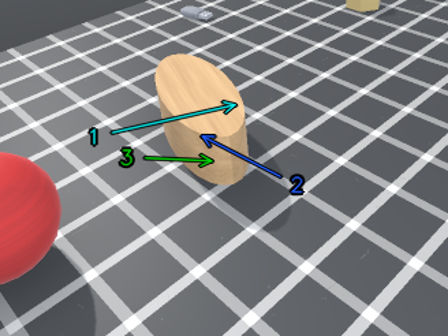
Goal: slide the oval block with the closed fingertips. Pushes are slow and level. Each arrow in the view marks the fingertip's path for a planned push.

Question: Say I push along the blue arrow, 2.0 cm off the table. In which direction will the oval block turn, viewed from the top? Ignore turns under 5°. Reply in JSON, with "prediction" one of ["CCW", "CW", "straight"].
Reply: {"prediction": "CW"}
